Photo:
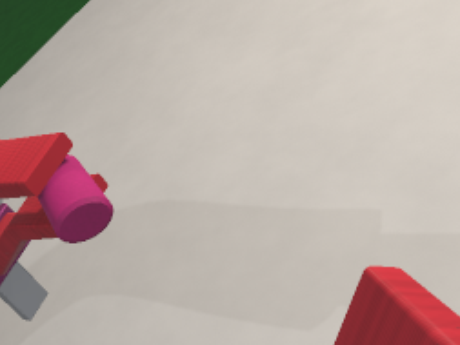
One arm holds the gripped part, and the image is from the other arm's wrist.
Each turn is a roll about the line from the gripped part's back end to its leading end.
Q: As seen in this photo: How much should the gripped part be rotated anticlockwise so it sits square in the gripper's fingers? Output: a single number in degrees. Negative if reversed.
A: 11
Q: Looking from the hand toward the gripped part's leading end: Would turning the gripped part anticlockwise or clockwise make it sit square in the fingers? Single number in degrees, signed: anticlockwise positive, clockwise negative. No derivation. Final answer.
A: -11
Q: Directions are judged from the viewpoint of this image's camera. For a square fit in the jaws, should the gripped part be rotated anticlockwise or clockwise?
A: Anticlockwise
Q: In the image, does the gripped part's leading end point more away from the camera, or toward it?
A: Toward
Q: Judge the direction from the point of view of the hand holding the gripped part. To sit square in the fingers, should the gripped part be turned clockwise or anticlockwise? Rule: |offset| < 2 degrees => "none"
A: Clockwise
